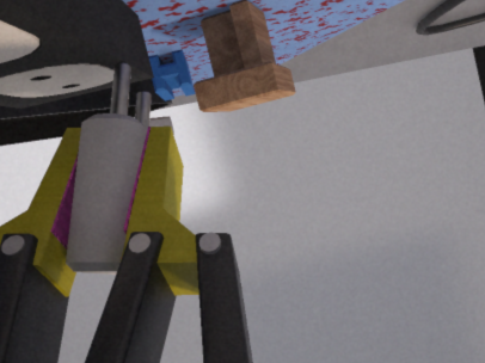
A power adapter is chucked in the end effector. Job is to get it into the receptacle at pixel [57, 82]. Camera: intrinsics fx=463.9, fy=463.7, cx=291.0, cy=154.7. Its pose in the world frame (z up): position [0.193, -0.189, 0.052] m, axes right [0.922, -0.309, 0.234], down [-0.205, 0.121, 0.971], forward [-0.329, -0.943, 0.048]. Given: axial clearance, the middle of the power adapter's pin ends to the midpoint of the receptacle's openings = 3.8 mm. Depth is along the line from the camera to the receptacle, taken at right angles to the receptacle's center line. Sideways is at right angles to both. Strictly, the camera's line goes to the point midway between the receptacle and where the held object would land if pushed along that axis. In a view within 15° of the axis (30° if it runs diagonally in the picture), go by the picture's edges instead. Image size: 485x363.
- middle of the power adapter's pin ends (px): (134,80)
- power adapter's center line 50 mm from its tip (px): (119,251)
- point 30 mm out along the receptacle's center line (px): (83,183)
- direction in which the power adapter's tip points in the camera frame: [-0.01, -0.96, 0.27]
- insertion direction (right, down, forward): [-0.23, -0.97, -0.05]
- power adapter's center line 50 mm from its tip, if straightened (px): (175,242)
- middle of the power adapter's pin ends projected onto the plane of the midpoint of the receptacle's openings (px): (131,67)
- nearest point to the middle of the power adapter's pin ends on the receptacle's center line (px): (60,95)
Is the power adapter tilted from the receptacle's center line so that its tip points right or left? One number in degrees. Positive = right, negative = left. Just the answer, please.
18
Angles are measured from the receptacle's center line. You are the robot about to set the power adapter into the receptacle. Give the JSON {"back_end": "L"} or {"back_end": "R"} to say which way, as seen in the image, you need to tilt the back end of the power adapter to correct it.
{"back_end": "R"}
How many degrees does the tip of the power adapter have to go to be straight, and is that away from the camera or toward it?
14°, toward the camera
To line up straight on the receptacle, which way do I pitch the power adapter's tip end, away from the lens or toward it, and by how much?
Toward the lens, 14°
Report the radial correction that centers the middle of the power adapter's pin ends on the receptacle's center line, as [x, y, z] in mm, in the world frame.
[-18.0, 10.7, 0.0]
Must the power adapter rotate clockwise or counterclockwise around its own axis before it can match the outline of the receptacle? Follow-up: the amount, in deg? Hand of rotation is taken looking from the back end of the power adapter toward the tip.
clockwise, 1°
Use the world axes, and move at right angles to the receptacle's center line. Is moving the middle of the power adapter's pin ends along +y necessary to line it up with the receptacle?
yes
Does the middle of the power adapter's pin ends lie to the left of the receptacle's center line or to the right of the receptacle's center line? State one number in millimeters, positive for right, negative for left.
20.7
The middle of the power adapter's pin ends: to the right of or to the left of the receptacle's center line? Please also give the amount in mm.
right, 20.7 mm
